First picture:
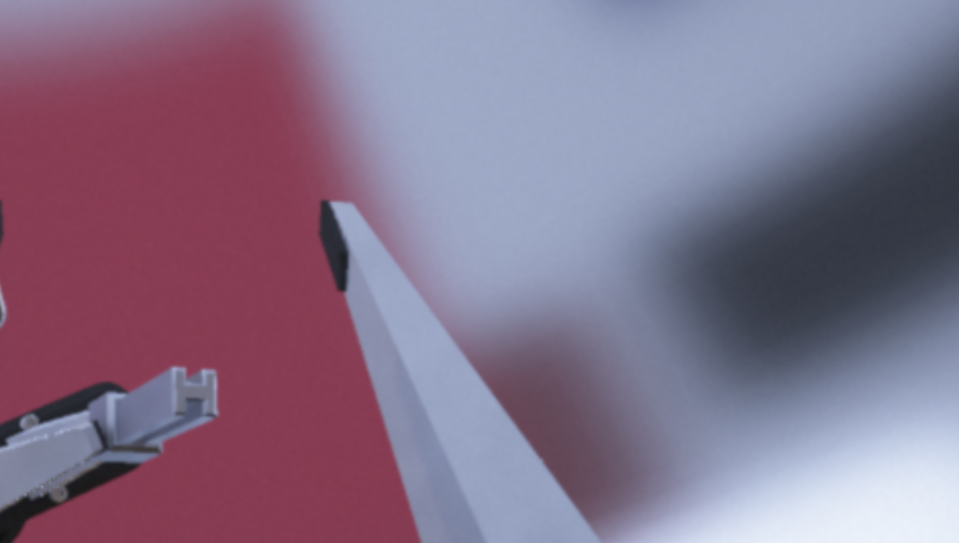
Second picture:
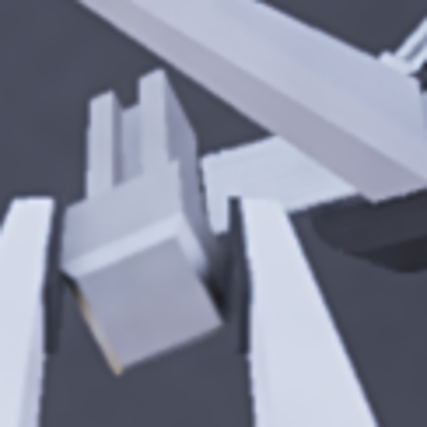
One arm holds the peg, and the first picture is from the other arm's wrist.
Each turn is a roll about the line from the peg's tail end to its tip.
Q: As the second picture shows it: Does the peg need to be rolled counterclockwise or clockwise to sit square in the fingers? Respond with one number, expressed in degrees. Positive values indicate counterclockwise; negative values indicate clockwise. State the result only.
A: -25

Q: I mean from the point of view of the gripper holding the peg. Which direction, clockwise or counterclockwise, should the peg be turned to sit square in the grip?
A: clockwise

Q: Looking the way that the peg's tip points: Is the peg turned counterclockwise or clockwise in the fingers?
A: counterclockwise

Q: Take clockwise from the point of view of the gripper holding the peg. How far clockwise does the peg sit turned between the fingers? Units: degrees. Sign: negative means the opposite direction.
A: -25
